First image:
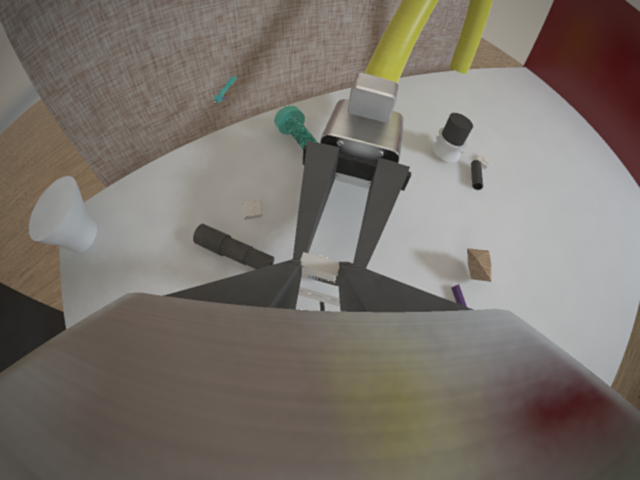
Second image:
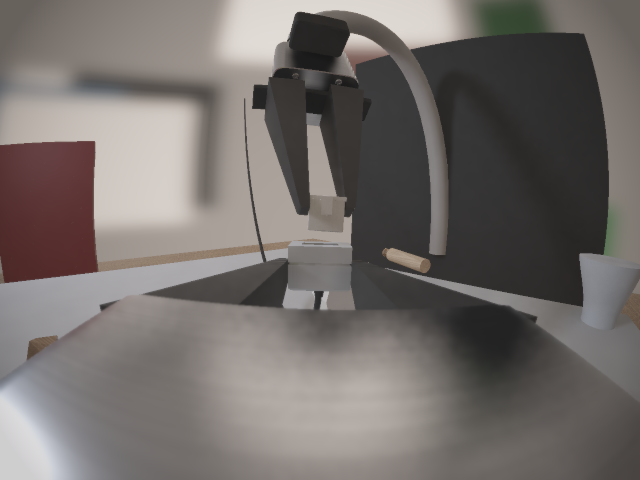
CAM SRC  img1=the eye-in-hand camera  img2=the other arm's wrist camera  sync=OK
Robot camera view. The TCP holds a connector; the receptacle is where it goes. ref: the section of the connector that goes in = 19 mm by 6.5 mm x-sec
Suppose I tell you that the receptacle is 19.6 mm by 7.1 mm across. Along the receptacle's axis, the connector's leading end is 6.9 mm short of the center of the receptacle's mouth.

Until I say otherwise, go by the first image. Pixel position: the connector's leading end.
(320, 272)
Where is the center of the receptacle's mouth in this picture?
(324, 277)
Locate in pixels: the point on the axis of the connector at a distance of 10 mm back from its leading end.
(320, 267)
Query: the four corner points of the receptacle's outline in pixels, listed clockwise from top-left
(310, 267), (340, 276), (338, 286), (307, 278)
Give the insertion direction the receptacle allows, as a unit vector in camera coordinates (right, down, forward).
[-0.04, 0.43, 0.90]
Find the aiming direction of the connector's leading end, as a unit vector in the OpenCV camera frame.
[0.03, 0.35, 0.94]
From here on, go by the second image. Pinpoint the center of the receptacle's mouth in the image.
(320, 244)
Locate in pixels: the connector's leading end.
(325, 231)
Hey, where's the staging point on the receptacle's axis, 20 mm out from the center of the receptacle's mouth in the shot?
(321, 207)
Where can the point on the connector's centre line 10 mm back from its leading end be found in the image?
(326, 213)
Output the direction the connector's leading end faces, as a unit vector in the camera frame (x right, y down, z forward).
[-0.07, 1.00, 0.01]
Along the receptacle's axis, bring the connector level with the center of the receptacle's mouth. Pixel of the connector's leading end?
(324, 244)
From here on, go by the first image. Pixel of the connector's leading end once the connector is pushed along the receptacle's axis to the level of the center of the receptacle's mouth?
(320, 275)
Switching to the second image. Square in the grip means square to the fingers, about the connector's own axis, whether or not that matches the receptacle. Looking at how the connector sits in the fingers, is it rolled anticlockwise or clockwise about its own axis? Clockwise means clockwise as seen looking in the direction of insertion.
Clockwise
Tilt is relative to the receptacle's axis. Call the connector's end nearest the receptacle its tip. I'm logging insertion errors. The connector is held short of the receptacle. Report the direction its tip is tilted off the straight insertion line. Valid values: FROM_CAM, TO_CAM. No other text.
TO_CAM
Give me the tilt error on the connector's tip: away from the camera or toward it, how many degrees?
Toward the camera, 6°
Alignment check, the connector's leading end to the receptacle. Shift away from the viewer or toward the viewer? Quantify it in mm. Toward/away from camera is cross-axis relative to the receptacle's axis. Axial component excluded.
0 mm
